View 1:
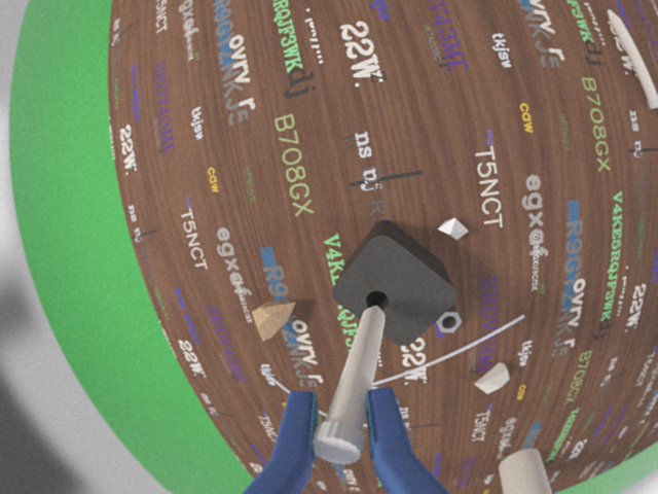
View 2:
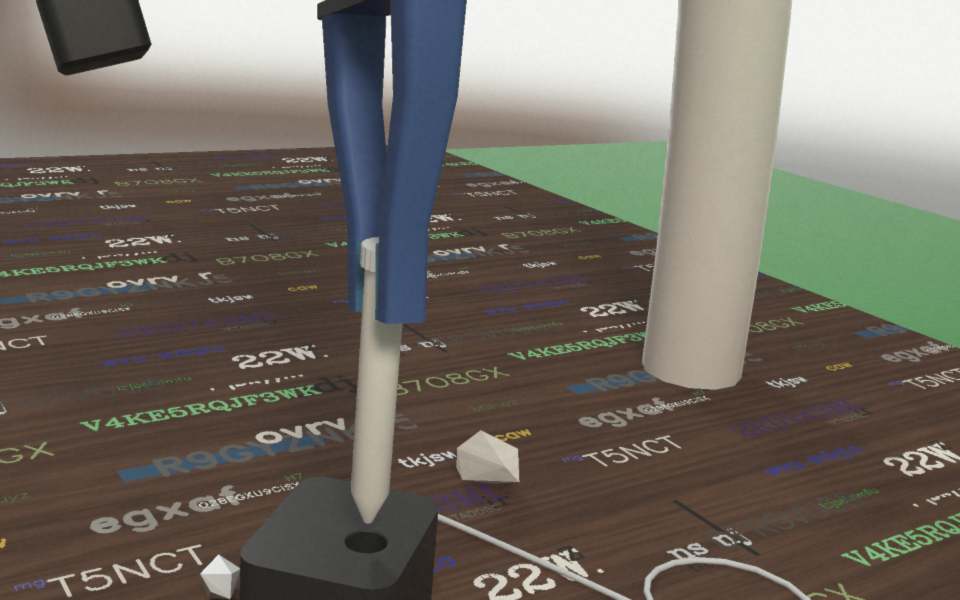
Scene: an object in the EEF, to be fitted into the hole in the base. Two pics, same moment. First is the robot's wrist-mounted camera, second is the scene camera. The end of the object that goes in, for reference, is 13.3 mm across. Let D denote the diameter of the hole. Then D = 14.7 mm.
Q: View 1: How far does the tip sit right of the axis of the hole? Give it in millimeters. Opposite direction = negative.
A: 0
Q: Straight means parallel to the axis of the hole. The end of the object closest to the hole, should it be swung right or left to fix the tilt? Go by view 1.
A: It should be swung left.
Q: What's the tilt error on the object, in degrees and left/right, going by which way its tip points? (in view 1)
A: 2° right
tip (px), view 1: (376, 308)
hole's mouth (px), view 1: (377, 301)
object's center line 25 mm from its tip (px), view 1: (370, 329)
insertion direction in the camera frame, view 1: [0.22, -0.25, 0.94]
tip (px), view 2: (367, 520)
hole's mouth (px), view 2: (366, 541)
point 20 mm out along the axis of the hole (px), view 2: (369, 490)
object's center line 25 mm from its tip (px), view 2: (372, 457)
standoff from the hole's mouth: 8 mm
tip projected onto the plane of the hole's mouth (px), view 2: (366, 541)
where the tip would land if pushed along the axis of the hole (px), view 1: (377, 301)
